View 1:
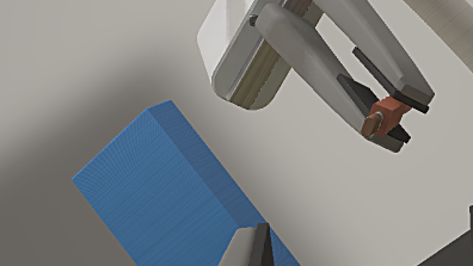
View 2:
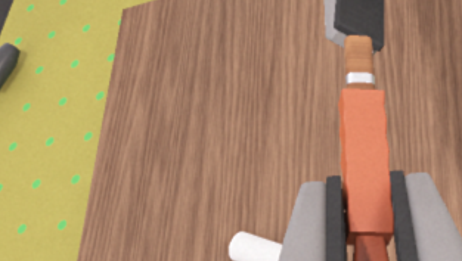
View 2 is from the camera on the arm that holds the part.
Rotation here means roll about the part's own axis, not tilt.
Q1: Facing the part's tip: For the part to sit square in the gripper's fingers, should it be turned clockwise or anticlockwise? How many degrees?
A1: clockwise, 11°

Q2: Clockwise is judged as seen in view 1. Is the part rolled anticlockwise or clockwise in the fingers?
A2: anticlockwise

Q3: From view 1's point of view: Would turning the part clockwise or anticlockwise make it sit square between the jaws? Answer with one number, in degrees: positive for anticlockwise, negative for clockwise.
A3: -11
